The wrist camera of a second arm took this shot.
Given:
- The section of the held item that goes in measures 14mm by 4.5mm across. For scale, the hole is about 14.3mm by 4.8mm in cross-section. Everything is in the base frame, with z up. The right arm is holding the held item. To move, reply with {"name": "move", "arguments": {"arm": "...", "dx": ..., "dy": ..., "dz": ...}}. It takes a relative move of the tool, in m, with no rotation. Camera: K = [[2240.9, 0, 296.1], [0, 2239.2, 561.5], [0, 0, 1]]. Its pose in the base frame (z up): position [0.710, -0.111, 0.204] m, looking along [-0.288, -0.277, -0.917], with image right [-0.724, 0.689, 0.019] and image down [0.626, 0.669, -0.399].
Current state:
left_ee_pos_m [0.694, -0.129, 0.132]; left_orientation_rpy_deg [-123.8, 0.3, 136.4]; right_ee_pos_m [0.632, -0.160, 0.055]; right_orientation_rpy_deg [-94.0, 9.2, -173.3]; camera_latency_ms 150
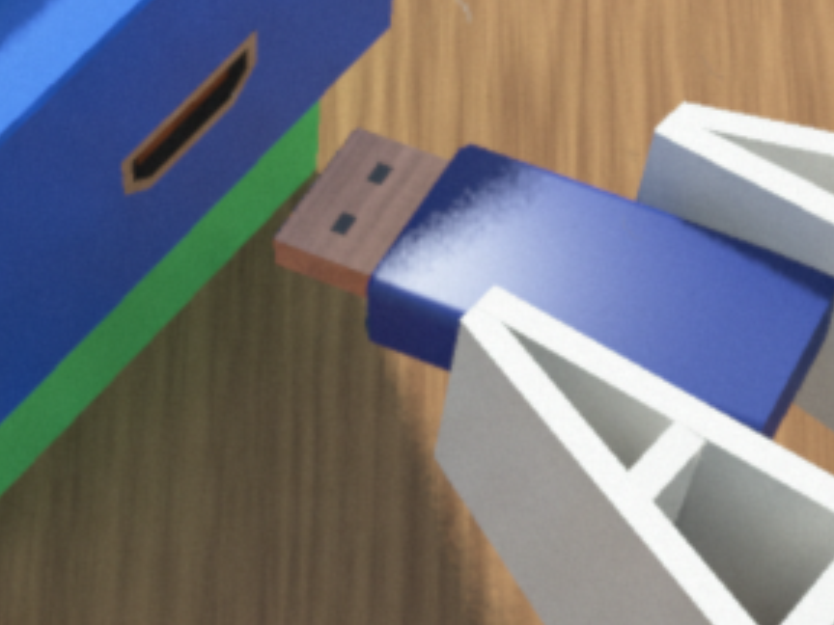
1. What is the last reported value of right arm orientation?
[-94.0, 9.2, -173.3]

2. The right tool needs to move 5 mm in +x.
{"name": "move", "arguments": {"arm": "right", "dx": 0.005, "dy": 0.000, "dz": 0.000}}

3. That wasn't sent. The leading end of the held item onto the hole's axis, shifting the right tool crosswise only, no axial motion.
{"name": "move", "arguments": {"arm": "right", "dx": 0.001, "dy": 0.000, "dz": 0.000}}
